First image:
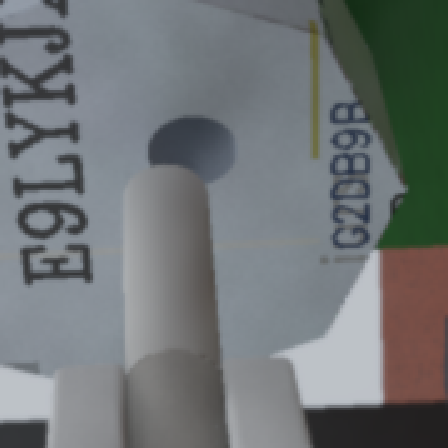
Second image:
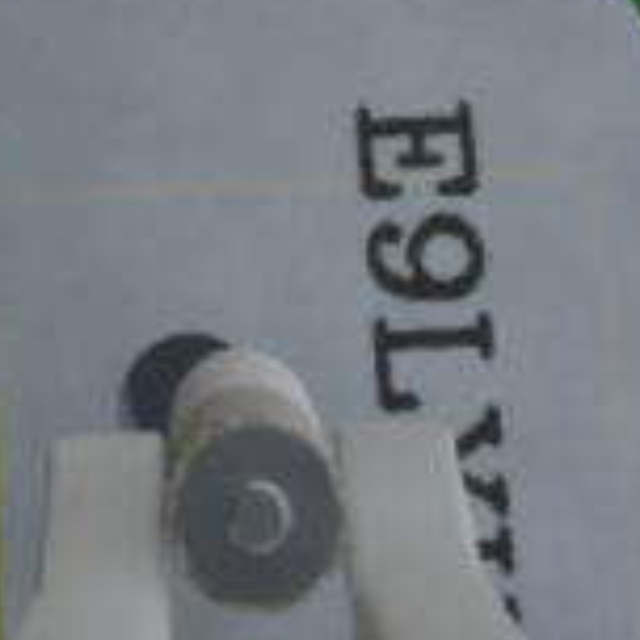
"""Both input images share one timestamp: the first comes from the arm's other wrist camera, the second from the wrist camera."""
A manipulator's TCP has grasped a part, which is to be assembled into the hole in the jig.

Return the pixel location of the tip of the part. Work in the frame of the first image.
(165, 195)
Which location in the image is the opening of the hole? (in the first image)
(192, 151)
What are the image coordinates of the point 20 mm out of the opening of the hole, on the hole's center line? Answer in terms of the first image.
(203, 273)
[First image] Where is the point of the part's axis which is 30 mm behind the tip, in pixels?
(175, 402)
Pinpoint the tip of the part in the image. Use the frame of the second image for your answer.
(241, 424)
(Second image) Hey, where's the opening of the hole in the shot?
(191, 414)
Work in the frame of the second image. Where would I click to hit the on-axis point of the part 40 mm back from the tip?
(255, 504)
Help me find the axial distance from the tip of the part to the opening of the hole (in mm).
8 mm
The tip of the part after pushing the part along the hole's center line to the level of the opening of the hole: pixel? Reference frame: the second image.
(241, 414)
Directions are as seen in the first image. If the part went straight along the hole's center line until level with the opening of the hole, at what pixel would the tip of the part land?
(163, 151)
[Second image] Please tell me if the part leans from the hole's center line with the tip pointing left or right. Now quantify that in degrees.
Left, 0.9°
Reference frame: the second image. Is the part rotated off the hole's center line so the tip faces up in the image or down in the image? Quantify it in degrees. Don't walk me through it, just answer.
Up, 0.7°
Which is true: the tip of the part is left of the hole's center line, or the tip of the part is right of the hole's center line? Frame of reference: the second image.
Right
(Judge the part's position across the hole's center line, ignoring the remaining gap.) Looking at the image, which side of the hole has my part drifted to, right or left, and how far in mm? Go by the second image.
Right, 4 mm
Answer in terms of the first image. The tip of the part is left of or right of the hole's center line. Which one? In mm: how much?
Left, 4 mm
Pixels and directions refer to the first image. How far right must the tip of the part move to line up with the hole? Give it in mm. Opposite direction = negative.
4
